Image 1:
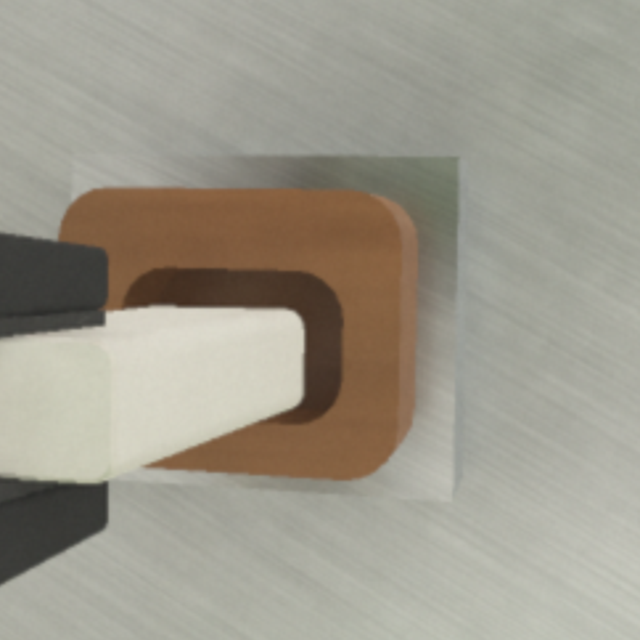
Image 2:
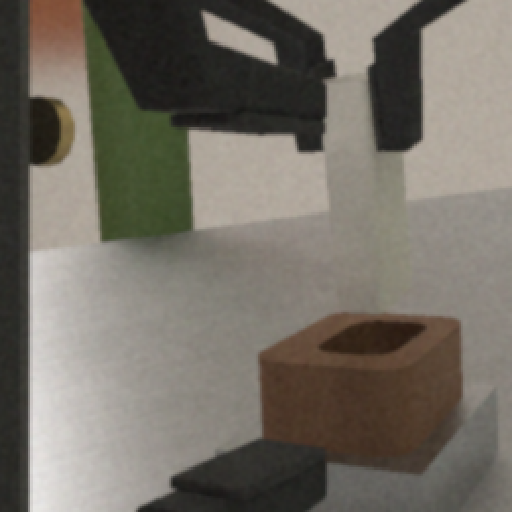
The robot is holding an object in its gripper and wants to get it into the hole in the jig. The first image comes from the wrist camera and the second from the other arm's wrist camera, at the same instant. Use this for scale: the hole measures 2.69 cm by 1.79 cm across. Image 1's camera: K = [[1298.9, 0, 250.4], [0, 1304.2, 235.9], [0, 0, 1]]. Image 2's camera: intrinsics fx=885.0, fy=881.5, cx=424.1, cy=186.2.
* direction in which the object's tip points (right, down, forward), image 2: [0.07, 0.98, 0.20]
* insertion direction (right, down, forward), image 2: [0.03, 0.99, 0.10]
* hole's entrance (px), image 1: (229, 345)
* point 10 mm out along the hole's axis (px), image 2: (372, 291)
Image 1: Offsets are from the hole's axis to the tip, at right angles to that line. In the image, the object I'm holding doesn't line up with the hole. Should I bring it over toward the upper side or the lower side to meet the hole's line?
upper
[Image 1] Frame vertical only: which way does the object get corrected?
Toward the top
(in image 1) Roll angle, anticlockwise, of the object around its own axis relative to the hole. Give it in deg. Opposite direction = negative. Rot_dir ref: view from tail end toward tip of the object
+1
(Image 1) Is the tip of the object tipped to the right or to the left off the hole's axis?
right
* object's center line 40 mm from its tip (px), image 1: (46, 396)
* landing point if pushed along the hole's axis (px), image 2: (378, 335)
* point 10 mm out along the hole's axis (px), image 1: (207, 352)
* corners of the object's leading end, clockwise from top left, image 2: (335, 312), (370, 283), (415, 284), (383, 315)
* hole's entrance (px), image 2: (374, 336)
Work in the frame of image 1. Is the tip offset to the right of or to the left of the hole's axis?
right
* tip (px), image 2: (376, 298)
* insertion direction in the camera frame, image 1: [0.23, 0.01, 0.97]
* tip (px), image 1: (218, 356)
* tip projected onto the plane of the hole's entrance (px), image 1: (236, 350)
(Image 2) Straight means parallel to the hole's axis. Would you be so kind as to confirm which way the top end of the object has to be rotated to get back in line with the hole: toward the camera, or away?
Away
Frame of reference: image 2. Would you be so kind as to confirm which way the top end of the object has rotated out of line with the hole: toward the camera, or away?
Toward
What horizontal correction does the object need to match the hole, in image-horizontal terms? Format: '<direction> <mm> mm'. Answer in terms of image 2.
left 1 mm
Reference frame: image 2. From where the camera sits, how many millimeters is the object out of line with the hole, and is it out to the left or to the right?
1 mm, to the right
